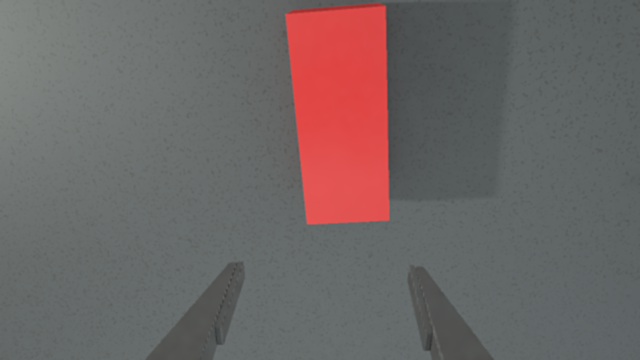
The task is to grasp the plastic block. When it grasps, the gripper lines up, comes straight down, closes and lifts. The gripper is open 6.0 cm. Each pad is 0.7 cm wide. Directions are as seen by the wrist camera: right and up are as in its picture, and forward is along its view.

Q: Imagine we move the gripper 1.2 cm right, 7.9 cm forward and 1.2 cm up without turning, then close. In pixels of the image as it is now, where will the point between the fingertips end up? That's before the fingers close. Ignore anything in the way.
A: (345, 218)

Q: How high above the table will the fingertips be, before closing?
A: 2.1 cm

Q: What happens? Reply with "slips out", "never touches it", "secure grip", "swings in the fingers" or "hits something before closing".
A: slips out
